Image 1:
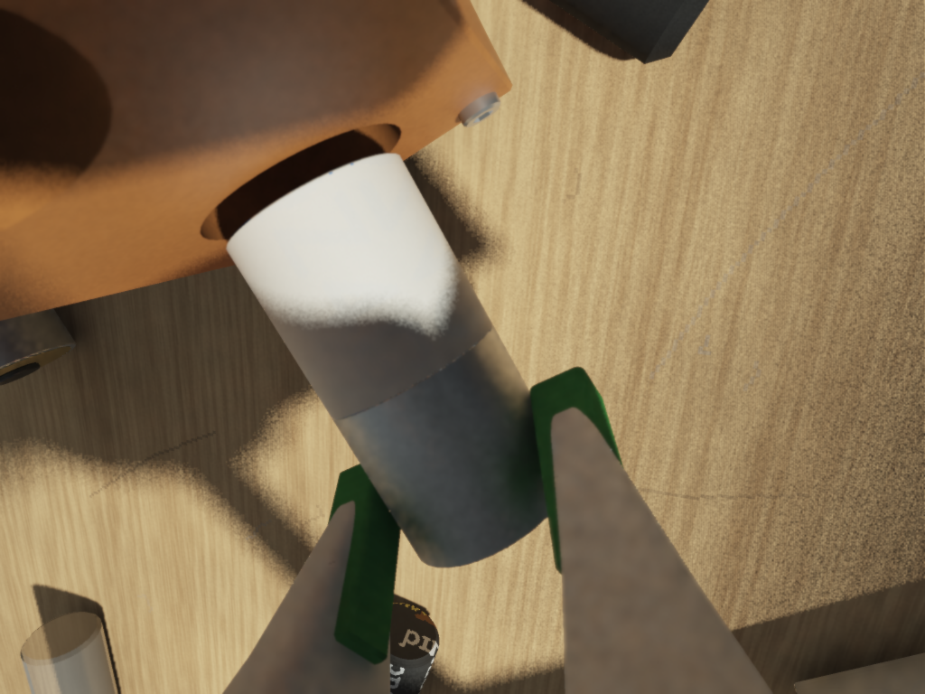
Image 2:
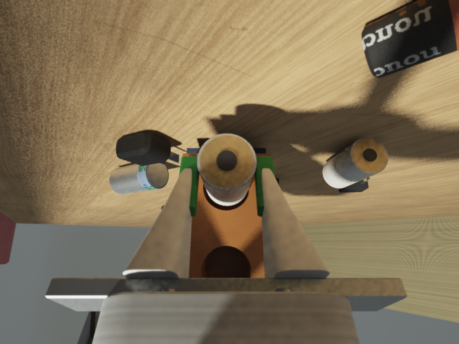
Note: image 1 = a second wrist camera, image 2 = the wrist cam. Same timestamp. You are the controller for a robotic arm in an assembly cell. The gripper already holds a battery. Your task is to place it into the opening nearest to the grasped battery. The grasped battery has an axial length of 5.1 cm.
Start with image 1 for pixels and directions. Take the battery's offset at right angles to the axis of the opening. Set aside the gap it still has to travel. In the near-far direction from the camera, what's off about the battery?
It's too far from the camera.
